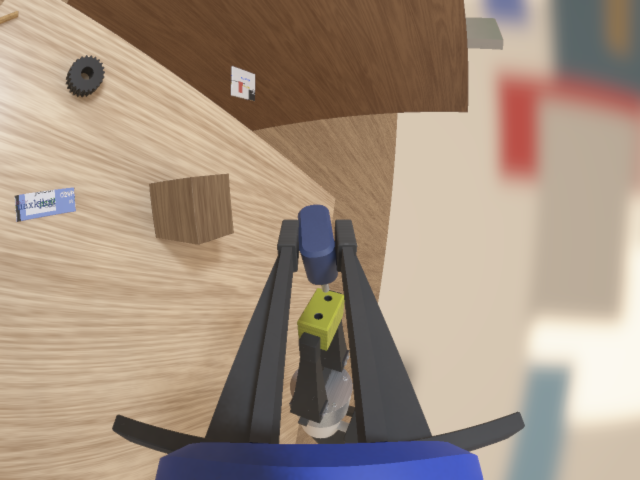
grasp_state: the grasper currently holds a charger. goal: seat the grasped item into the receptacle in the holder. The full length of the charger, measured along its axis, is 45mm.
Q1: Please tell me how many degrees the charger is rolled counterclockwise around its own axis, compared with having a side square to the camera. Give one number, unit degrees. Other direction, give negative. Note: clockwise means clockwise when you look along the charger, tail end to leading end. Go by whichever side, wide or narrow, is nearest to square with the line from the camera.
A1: -3
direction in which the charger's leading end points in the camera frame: [0.12, 0.67, 0.73]
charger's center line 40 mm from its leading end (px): (315, 233)

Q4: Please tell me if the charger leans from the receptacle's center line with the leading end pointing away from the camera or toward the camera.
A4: away
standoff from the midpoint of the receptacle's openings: 31.6 mm

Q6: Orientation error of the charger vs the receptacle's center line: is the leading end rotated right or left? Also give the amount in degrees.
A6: right, 7°

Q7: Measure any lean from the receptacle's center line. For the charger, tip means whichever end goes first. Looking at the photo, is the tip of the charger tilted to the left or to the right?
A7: To the right.
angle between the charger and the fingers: 76°
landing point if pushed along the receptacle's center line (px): (323, 310)

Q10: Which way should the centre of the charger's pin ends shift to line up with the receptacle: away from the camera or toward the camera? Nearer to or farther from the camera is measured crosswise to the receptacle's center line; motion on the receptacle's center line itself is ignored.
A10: away

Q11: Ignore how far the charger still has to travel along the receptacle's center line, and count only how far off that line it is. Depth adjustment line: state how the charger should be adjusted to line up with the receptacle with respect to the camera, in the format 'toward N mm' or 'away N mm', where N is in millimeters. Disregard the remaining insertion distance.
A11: away 3.8 mm
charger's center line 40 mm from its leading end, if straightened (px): (325, 221)
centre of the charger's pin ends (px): (324, 277)

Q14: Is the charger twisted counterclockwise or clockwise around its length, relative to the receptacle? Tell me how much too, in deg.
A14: counterclockwise, 26°

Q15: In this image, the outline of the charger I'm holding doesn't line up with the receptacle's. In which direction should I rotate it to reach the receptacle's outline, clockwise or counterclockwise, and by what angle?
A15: Clockwise, 26°.
